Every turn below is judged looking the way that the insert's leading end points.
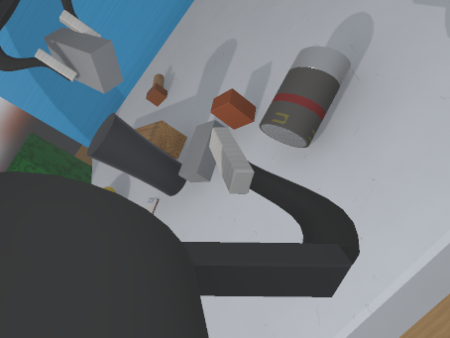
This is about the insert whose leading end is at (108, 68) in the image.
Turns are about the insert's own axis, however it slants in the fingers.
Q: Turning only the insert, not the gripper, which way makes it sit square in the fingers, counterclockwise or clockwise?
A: Clockwise

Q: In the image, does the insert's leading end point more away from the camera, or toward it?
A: Toward
